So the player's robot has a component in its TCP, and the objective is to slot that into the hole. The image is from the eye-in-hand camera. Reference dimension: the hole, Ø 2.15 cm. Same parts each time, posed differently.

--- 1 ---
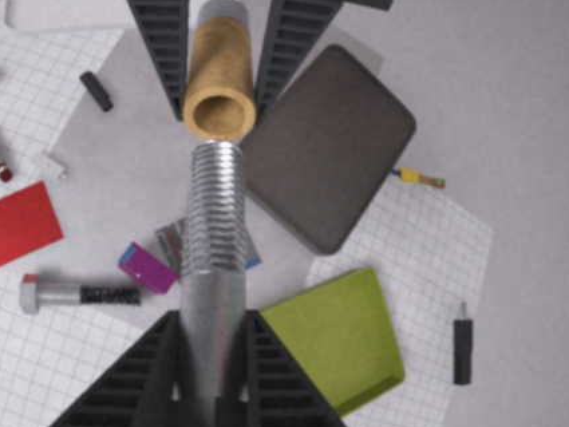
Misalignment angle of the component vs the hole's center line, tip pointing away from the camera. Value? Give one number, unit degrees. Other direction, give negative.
0
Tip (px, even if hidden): (217, 157)

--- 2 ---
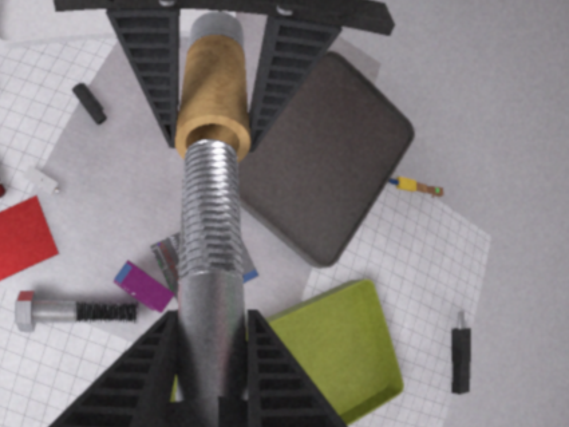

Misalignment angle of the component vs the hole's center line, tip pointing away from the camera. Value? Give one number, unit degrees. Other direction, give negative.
0
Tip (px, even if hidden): (210, 157)

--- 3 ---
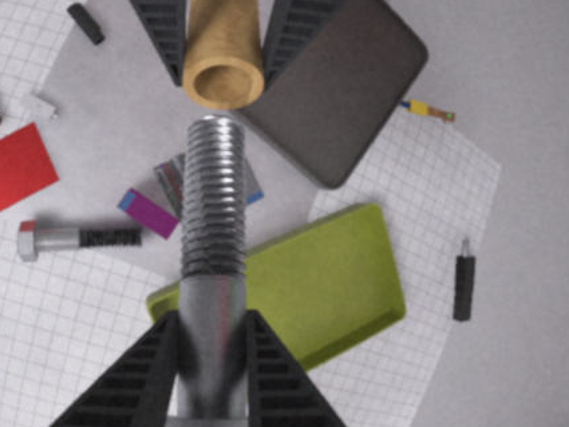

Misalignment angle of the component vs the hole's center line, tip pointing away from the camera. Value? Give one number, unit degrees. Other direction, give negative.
-1
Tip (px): (215, 130)

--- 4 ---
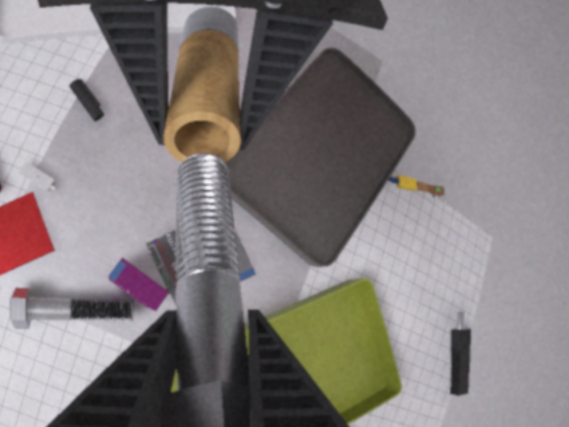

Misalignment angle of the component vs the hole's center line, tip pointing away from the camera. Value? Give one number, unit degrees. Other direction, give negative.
+7
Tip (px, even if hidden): (202, 172)

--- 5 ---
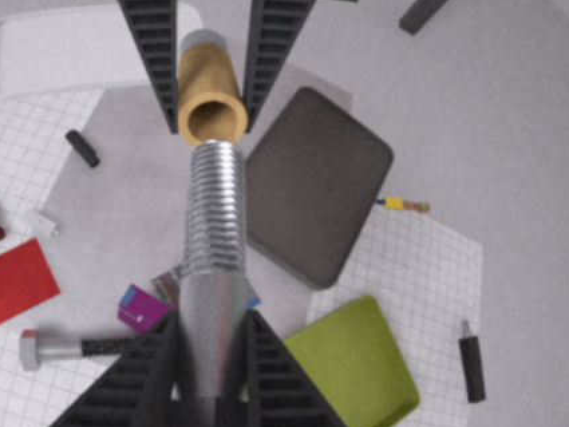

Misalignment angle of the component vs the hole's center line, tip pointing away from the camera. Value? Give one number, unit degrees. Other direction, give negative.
-10
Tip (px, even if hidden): (217, 157)

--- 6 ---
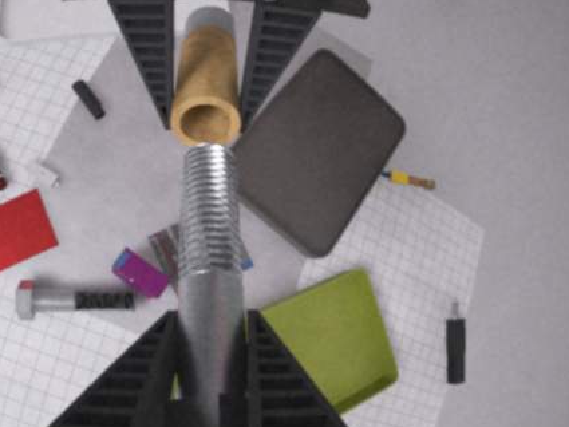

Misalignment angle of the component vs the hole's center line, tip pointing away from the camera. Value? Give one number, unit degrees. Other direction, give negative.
+1
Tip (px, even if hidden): (209, 160)

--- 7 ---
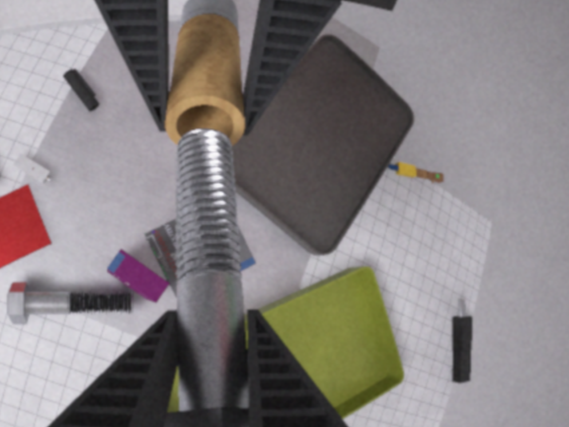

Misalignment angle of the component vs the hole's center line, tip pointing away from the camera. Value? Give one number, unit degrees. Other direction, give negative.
-4
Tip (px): (203, 145)

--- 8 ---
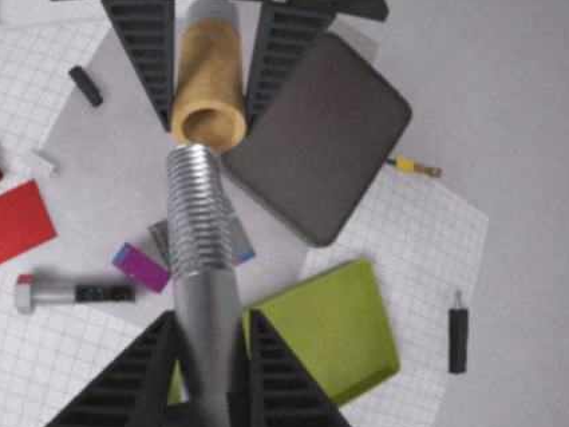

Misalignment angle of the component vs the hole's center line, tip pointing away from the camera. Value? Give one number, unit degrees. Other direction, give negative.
+5
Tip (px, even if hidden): (191, 161)
